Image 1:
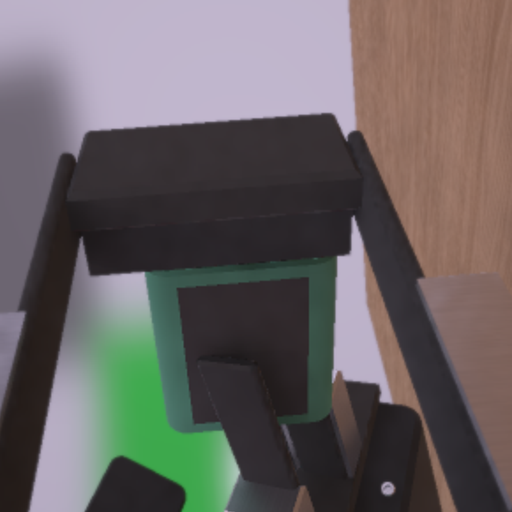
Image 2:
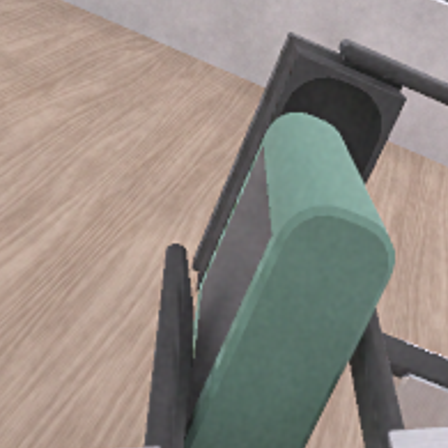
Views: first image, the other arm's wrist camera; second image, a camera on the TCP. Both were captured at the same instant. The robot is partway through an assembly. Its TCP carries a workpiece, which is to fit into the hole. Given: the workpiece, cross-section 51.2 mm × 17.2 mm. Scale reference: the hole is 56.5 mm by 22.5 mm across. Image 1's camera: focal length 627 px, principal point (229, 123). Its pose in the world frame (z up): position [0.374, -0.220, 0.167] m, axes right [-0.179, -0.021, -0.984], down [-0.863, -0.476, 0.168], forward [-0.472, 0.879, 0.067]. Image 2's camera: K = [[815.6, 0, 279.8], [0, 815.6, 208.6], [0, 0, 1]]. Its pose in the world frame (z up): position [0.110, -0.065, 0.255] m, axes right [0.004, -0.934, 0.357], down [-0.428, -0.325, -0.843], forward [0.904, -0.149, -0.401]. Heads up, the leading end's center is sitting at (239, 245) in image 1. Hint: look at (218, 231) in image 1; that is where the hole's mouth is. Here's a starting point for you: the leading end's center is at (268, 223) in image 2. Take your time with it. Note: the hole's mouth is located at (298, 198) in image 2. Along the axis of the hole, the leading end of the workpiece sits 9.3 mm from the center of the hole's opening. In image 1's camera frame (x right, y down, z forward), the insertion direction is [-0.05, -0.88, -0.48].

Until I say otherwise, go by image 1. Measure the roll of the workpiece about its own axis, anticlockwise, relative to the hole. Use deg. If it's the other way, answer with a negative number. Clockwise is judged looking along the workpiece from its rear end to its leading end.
0
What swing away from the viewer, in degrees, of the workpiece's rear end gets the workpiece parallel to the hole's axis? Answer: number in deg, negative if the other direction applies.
0
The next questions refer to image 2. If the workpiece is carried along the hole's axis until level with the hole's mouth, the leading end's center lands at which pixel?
(267, 210)
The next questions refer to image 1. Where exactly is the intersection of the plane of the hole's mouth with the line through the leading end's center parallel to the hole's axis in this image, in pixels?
(238, 217)
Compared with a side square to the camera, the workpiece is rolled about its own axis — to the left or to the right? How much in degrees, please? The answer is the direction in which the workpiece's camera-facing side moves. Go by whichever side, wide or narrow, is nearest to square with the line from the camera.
Right, 2 degrees
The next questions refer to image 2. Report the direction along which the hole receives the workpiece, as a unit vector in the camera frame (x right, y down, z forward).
[-0.04, -0.32, 0.95]
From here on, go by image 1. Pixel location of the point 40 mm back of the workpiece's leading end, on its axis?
(245, 352)
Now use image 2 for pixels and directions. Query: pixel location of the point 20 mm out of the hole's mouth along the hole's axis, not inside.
(304, 227)
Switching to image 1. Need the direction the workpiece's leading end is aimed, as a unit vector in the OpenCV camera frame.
[-0.05, -0.88, -0.48]
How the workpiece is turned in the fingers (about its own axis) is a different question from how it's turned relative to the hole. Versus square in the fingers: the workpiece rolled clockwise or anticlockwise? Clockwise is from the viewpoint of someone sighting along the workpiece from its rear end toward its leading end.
Clockwise
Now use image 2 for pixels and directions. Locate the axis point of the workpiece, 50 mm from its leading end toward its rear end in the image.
(278, 329)
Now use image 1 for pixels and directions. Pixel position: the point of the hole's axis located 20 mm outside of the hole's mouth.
(223, 291)
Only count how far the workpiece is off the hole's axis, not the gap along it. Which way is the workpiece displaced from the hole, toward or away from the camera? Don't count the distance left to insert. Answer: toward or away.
away
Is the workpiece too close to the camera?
No.
